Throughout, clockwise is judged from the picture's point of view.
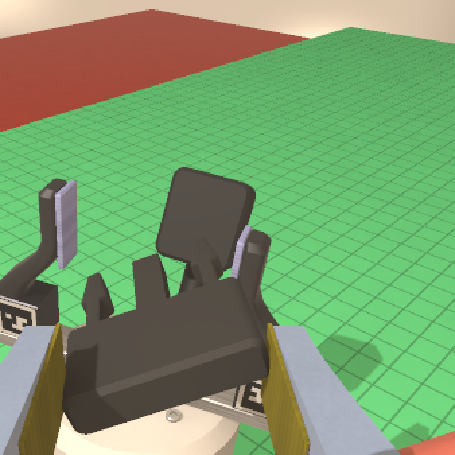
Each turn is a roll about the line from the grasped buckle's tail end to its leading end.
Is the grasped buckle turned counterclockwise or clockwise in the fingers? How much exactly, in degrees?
Counterclockwise, 19 degrees
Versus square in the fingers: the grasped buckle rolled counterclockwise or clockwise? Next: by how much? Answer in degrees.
Counterclockwise, 19 degrees
